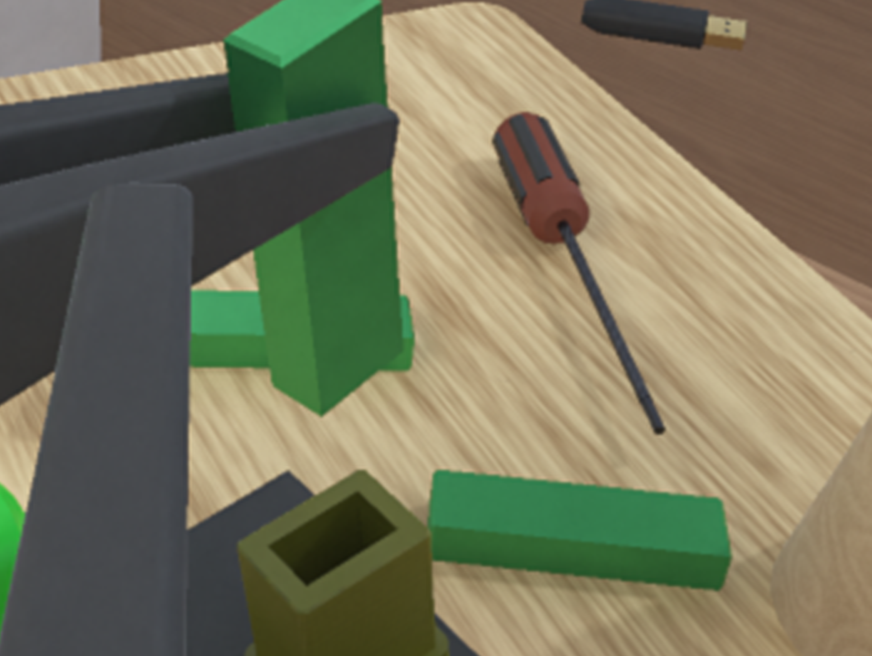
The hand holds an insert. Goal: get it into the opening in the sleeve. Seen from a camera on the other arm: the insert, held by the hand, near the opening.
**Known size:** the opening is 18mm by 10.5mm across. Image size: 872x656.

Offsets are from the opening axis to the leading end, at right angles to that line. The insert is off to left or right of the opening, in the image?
Right
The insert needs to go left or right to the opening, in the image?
Left
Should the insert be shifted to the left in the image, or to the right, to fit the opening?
It should be shifted to the left.
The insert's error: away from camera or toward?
Away from the camera.
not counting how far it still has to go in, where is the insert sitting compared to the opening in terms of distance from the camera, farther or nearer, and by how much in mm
farther, 2 mm
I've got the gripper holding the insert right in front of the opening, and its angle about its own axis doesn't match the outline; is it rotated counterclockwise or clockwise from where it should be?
It's rotated 10° counterclockwise from where it should be.
